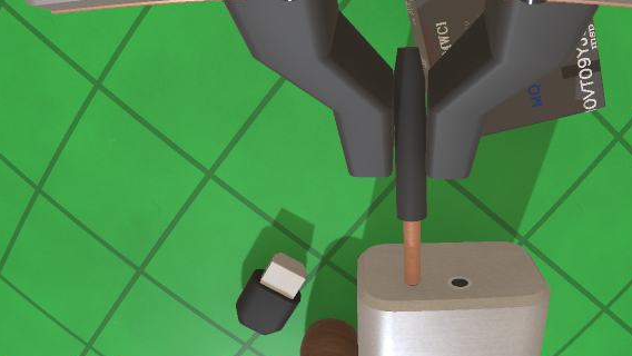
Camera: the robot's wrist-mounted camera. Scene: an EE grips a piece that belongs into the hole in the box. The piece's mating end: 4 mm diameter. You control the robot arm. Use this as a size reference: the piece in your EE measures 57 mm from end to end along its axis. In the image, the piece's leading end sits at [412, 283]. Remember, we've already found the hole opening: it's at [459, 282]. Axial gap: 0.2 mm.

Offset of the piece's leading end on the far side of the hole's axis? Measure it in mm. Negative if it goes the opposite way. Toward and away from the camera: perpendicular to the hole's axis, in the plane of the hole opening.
-1.7

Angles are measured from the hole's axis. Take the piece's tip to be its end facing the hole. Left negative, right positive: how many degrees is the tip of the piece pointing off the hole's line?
2°

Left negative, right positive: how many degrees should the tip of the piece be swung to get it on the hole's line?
-2°

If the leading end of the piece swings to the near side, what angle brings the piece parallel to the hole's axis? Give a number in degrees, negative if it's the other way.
-1

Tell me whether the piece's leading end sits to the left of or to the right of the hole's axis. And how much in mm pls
Left, 11.7 mm

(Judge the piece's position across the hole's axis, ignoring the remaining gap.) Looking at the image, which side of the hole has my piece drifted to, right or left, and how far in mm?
Left, 11.7 mm
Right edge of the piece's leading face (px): [418, 283]
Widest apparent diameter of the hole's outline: 17 px
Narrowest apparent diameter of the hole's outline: 8 px
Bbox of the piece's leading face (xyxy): [406, 280, 418, 285]
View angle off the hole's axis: 60°
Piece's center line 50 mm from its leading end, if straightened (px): [417, 80]
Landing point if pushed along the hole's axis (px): [412, 283]
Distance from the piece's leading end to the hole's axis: 11.8 mm
